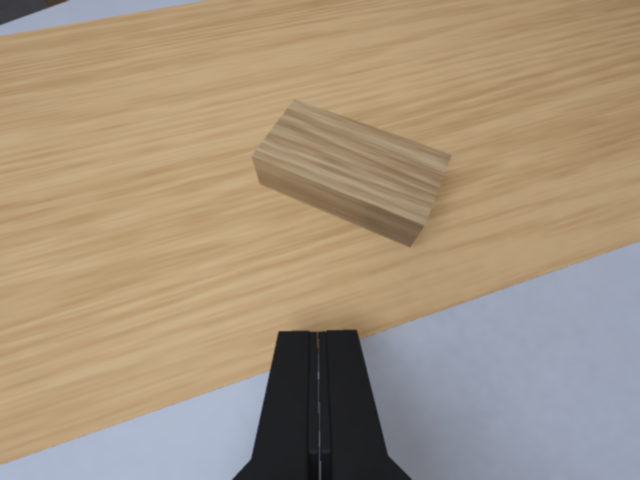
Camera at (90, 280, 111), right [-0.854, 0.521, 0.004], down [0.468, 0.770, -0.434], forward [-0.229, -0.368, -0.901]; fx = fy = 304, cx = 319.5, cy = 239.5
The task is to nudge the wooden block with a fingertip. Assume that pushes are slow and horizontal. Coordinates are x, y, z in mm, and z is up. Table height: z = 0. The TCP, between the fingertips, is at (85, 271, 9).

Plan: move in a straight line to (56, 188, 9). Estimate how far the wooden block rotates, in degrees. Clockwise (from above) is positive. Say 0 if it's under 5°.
32

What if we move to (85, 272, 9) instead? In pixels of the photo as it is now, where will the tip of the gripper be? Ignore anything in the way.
(319, 355)
